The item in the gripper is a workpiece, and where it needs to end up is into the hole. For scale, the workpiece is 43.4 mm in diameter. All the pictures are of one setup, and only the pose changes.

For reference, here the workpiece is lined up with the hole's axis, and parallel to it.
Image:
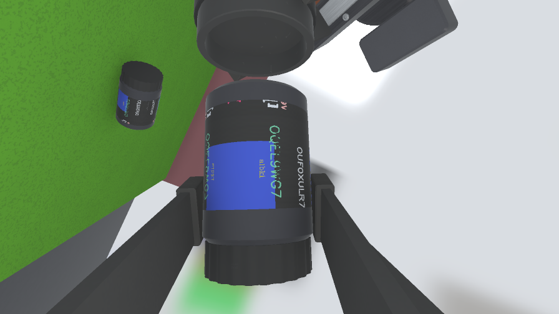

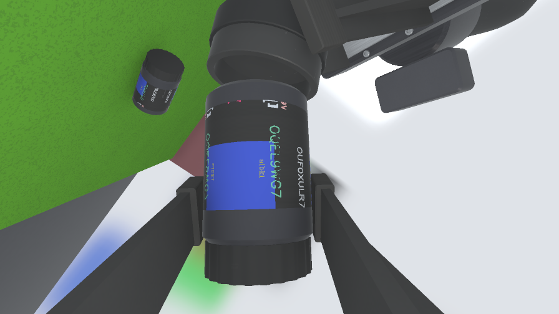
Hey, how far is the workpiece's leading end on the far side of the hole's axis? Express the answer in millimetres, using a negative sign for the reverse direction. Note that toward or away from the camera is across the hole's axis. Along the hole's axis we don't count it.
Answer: -6

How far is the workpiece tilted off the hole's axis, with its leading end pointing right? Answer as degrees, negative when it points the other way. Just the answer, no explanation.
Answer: -12

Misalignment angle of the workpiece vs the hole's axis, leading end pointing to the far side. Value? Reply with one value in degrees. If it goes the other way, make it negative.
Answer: 2
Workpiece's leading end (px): (257, 99)

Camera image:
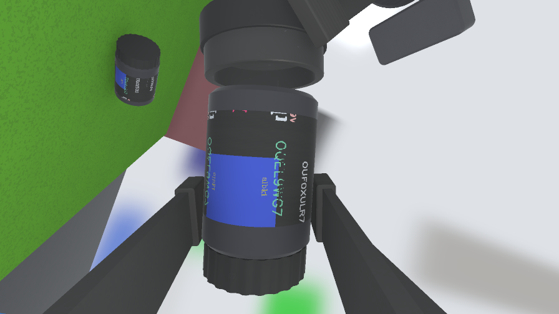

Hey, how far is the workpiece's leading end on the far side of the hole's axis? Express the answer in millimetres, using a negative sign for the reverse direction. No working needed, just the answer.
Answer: -12

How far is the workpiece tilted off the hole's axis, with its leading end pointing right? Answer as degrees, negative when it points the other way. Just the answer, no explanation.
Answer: 5

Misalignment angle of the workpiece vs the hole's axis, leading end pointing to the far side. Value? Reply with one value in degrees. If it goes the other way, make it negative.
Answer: -1
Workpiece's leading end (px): (264, 96)

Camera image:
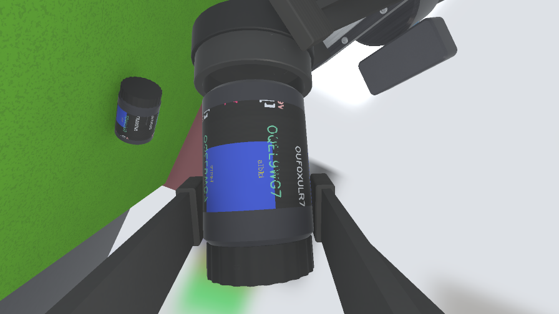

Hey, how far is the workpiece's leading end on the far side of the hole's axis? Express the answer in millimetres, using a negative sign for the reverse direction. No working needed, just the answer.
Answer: -3

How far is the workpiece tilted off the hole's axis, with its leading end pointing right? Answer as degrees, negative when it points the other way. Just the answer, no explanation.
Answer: -2

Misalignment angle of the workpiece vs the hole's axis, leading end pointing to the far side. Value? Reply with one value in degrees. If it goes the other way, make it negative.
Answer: 0
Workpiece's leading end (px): (253, 99)

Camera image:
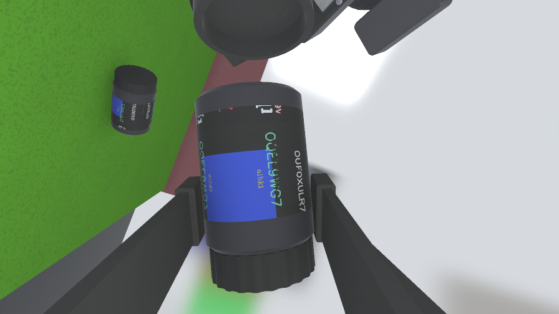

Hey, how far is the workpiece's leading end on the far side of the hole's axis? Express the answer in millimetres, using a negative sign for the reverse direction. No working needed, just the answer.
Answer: 0

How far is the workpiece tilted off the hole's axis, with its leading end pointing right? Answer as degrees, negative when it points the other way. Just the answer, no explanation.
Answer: 0

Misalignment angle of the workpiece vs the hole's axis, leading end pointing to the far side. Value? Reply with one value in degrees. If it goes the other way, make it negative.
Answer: -9
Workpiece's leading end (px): (248, 97)

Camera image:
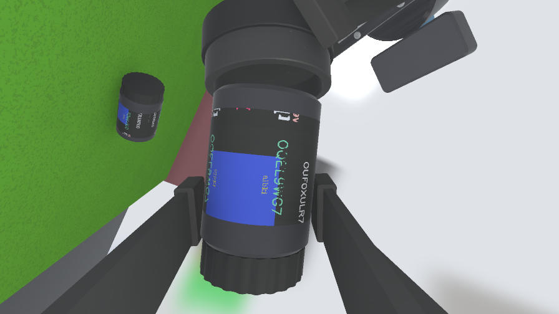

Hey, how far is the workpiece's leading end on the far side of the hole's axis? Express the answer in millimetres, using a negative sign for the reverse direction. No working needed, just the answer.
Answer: -3

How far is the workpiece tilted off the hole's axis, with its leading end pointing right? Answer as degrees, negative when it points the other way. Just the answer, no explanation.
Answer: 7

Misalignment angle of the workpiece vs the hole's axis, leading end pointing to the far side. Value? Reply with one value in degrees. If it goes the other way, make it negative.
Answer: -10
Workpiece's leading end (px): (268, 96)

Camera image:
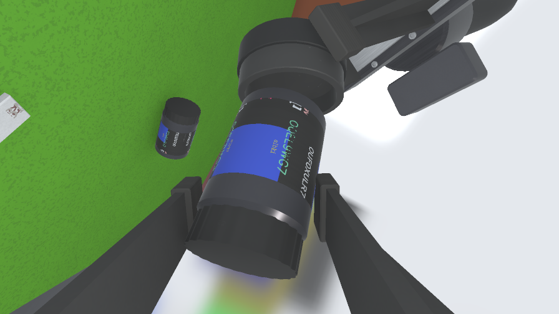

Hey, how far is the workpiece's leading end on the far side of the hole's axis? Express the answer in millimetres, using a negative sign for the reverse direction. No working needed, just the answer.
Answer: 4

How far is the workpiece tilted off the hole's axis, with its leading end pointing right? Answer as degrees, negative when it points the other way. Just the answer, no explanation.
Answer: 10

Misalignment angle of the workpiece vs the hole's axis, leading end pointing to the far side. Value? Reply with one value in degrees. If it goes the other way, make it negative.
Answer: 18
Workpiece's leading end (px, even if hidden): (283, 118)

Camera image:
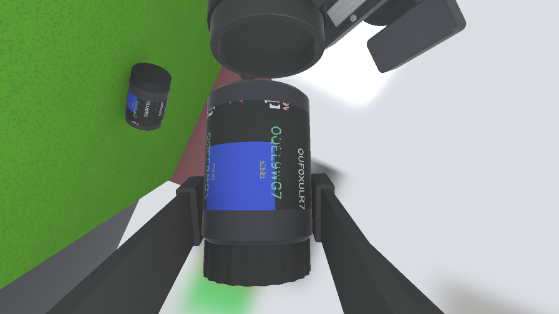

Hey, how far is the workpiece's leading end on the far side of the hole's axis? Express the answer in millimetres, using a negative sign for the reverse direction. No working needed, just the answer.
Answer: -3

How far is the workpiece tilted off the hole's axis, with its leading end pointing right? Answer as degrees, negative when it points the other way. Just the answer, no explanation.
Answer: 1

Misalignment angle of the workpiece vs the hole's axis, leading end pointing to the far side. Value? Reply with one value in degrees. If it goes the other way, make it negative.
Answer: -1
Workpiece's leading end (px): (259, 99)
